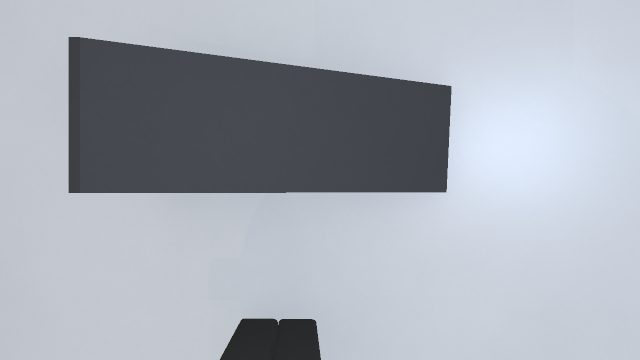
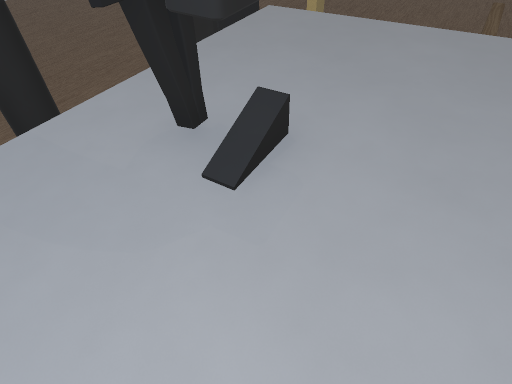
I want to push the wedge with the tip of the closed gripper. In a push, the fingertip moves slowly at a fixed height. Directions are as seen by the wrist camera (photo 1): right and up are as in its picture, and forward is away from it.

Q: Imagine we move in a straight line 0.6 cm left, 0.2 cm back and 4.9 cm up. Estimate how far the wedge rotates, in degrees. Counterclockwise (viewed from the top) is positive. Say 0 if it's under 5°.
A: 0

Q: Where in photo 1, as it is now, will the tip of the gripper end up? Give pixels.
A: (252, 150)

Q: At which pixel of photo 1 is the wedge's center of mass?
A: (250, 130)
